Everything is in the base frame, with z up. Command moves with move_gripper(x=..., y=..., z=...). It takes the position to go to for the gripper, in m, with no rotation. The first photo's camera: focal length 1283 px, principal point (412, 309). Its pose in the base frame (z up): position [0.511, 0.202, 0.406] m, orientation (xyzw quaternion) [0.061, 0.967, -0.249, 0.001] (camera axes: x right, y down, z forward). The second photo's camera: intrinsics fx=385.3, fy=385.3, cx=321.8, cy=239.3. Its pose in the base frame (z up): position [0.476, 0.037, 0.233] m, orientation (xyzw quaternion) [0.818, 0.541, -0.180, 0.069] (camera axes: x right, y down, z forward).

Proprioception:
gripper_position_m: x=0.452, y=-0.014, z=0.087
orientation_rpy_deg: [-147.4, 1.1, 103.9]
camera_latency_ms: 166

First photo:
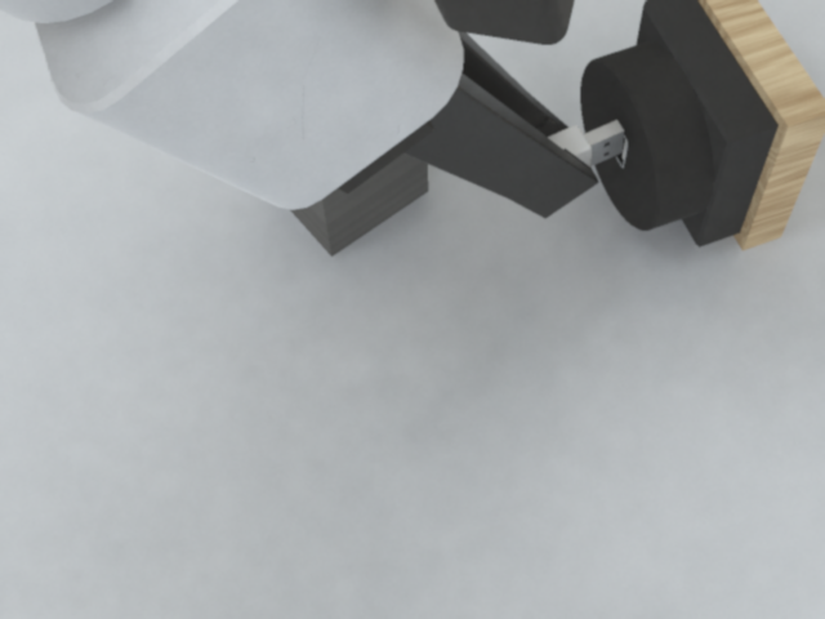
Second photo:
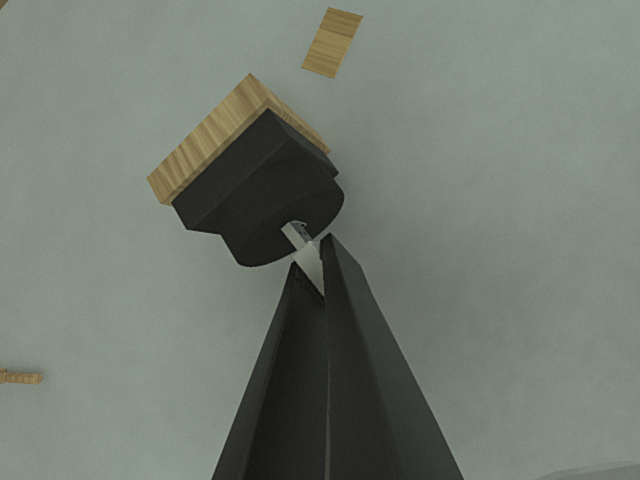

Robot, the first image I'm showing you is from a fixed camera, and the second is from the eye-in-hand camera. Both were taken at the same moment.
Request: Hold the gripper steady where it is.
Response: move_gripper(x=0.452, y=-0.014, z=0.087)
